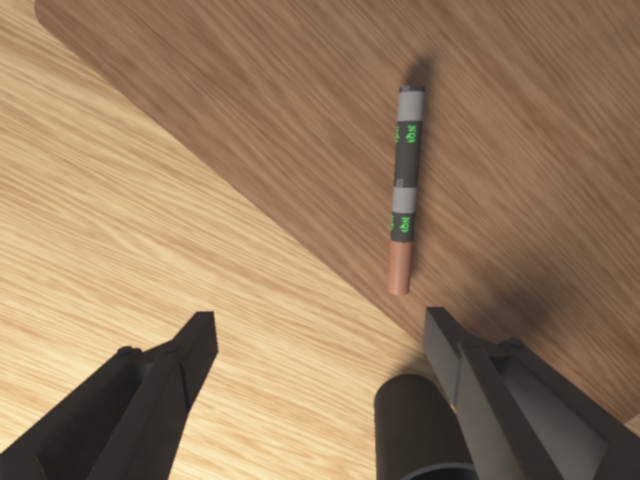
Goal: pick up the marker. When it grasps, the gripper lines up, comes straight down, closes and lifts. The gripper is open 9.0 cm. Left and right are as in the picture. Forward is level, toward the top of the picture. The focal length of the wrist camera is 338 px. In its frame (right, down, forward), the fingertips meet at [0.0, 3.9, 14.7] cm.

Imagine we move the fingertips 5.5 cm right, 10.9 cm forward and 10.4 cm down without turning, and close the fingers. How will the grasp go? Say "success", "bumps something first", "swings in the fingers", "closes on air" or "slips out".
success

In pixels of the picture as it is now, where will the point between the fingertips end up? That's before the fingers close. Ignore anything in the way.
[404, 90]
